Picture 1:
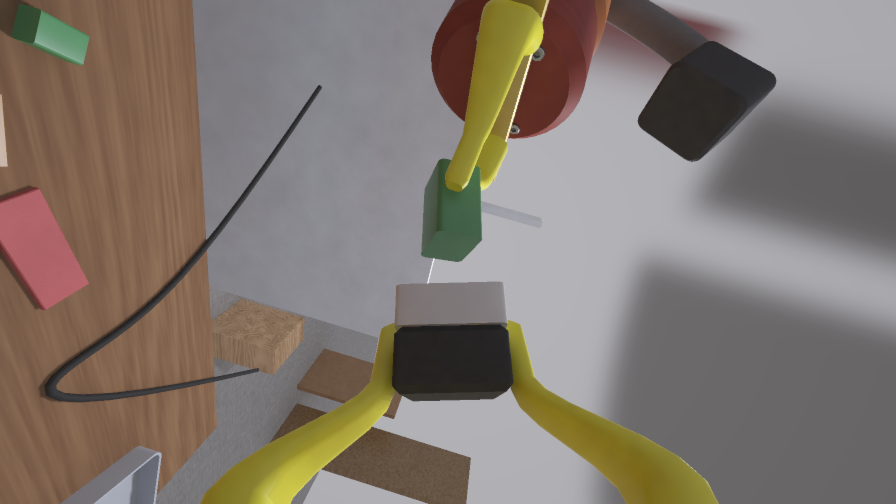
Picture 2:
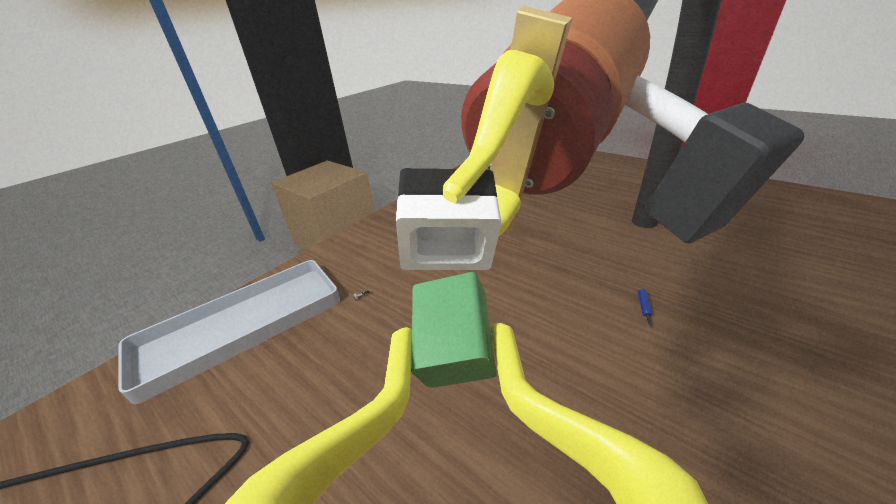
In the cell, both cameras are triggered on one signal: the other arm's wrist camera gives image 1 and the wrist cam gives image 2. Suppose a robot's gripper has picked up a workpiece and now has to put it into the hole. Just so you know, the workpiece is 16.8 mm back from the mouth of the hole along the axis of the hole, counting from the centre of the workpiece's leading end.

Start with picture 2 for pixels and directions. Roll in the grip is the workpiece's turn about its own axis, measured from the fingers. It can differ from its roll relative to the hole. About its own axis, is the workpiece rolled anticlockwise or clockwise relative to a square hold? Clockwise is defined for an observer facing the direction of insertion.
anticlockwise

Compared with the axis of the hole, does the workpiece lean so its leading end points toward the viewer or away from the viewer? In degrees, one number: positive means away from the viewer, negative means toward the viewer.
2

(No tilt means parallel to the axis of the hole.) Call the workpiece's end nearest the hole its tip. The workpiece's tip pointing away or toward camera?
away

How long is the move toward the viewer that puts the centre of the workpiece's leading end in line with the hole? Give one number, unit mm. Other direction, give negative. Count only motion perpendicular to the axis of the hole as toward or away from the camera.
0

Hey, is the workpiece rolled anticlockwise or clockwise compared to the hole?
anticlockwise

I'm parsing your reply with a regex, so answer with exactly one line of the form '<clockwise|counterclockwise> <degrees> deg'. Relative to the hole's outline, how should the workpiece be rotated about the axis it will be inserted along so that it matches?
clockwise 20 deg
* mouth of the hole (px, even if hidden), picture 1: x=450, y=302
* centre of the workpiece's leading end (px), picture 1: x=450, y=247
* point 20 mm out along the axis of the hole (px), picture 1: x=448, y=238
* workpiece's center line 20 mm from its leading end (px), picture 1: x=450, y=191
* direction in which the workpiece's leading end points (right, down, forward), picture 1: [-0.01, 0.91, -0.42]
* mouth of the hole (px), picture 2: x=447, y=246
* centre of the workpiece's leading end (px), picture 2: x=449, y=291
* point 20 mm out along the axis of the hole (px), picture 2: x=449, y=301
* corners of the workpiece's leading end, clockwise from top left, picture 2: x=410, y=285, x=475, y=270, x=486, y=296, x=427, y=308
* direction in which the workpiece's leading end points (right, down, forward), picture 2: [-0.05, -0.76, 0.64]
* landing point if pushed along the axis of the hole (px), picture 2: x=448, y=245
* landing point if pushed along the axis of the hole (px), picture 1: x=451, y=302
